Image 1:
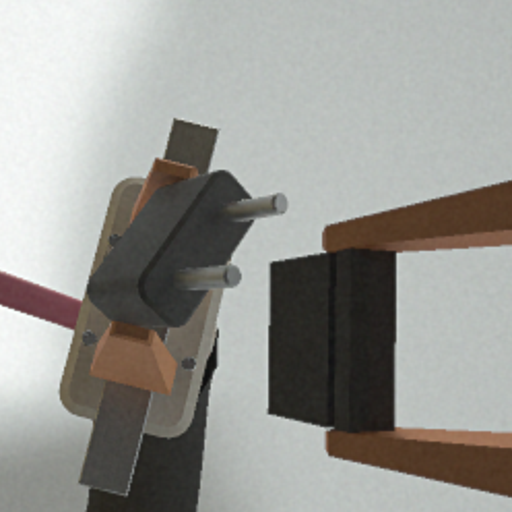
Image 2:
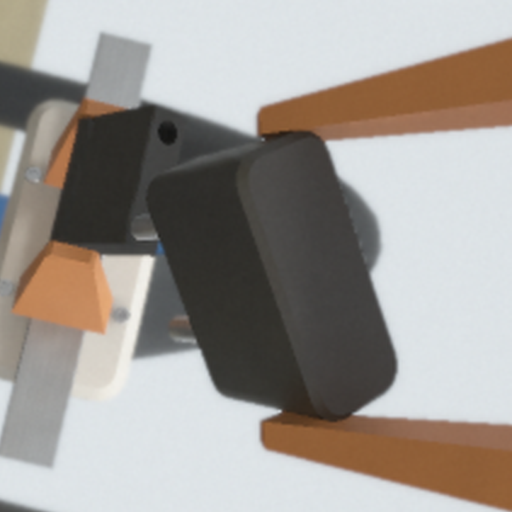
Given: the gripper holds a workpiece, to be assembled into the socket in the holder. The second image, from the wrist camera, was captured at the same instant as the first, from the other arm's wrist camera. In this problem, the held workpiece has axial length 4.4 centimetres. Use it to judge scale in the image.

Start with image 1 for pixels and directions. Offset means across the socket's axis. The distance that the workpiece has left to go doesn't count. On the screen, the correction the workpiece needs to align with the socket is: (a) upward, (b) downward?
(b) downward

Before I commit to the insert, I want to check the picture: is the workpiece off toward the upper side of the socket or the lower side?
It's off toward the upper side in the picture.

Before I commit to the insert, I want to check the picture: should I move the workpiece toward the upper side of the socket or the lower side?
Move it toward the lower side in the picture.

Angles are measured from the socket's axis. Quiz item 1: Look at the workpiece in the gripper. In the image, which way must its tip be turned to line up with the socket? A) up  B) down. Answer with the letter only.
A

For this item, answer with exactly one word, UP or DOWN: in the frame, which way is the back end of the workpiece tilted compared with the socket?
UP

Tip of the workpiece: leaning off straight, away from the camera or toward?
Away
